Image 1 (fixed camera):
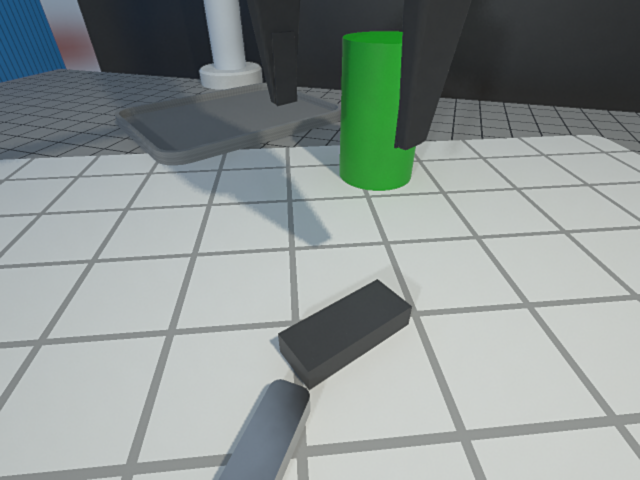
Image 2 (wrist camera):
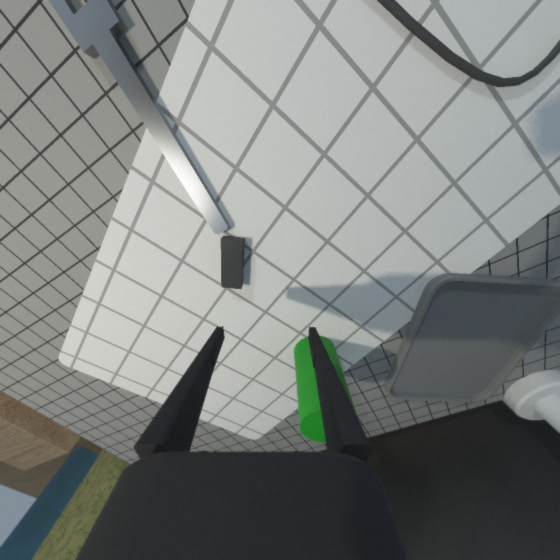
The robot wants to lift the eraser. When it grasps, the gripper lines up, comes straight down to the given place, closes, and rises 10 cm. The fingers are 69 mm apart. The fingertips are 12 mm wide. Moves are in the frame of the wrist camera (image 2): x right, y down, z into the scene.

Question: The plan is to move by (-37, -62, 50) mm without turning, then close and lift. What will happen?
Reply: It's held firmly, and lifts cleanly.
